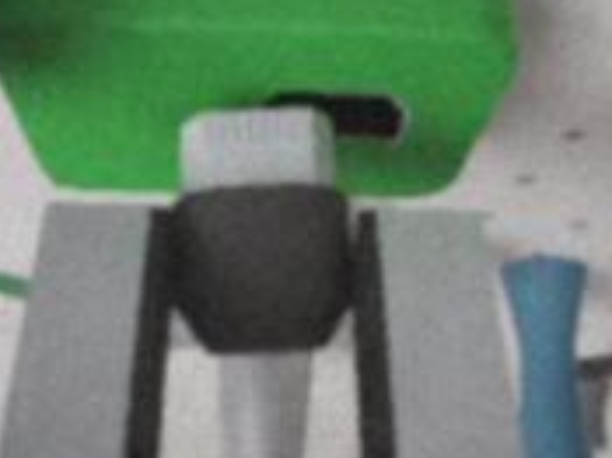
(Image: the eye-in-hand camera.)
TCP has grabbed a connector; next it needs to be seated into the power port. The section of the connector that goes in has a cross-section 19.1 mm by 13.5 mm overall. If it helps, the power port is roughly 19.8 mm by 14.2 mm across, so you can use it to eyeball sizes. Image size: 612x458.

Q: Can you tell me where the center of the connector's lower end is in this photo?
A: (256, 125)
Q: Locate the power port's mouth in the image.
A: (330, 115)
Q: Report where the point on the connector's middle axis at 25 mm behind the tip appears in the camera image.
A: (265, 319)
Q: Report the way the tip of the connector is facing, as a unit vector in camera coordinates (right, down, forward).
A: [-0.06, -0.99, 0.09]
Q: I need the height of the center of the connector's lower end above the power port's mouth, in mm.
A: 3 mm
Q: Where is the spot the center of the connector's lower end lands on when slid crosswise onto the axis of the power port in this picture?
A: (330, 136)
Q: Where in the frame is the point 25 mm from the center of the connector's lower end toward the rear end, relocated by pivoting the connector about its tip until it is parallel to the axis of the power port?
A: (251, 314)
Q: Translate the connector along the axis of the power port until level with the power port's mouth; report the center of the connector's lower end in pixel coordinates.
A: (256, 104)
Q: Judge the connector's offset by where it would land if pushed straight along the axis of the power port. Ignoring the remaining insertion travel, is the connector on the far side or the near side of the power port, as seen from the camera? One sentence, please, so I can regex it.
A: It is on the near side.
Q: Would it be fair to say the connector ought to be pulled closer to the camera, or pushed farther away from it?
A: pushed
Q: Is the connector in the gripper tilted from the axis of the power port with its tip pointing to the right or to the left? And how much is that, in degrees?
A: Left, 4°
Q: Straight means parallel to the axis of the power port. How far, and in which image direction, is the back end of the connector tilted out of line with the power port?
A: 4° to the right
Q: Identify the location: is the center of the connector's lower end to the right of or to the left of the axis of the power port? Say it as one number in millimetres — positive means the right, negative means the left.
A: -10
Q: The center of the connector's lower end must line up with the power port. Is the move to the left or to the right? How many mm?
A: Right, 10 mm
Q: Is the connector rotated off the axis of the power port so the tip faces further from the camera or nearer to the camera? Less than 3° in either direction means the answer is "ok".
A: Nearer
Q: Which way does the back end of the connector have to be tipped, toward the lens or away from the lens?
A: Toward the lens
